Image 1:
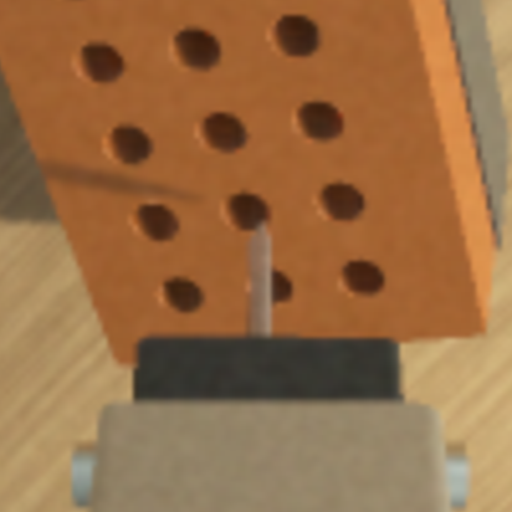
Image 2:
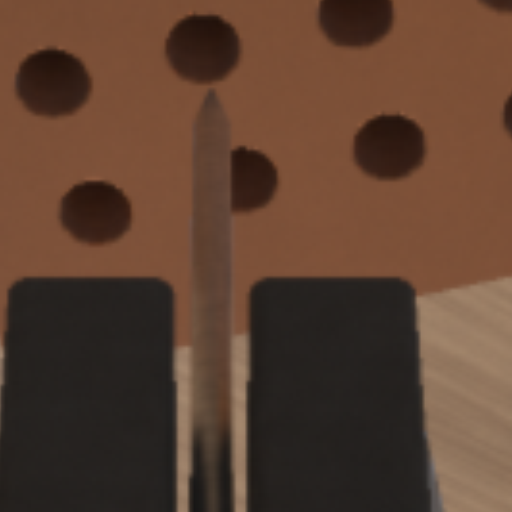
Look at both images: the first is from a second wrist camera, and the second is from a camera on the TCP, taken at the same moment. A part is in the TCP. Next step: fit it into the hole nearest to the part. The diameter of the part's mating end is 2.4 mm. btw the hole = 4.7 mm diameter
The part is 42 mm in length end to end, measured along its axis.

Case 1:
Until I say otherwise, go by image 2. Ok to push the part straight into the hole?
Not yet. Swing the part's back end 9° to the near side, pivoting on its tip. Shift the part 1.7 mm to the near side. Then guide it straight in.
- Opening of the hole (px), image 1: [246, 212]
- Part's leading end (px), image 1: [260, 223]
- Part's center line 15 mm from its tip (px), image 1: [259, 321]
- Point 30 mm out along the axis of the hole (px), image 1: [192, 415]
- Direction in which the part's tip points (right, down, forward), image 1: [0.00, -0.72, 0.69]
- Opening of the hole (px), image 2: [202, 48]
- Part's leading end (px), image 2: [211, 90]
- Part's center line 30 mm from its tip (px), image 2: [211, 426]
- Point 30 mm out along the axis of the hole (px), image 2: [201, 311]
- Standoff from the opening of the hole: 2.2 mm
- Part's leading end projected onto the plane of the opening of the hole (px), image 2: [211, 73]
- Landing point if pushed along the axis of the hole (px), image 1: [263, 210]
